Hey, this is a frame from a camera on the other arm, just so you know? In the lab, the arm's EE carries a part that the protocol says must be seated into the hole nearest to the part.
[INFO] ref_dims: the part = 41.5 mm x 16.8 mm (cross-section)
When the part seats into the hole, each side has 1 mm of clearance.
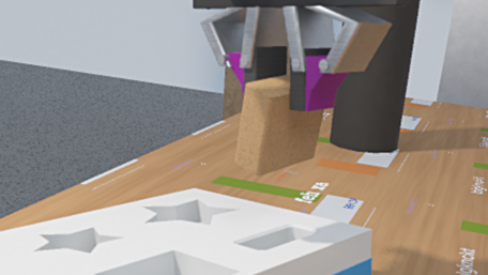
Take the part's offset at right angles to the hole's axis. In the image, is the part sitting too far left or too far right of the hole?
Left
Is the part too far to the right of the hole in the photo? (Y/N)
N
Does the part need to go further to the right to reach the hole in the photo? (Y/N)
Y
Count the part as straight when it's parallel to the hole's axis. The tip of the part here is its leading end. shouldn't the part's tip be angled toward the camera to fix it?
yes
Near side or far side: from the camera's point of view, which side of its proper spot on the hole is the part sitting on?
Far side
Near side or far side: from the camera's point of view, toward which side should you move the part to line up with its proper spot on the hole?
Near side
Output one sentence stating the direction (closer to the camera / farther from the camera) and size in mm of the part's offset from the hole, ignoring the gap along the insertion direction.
The part is 6.5 mm farther from the camera.
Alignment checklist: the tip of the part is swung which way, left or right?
left
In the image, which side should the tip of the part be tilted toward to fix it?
Right
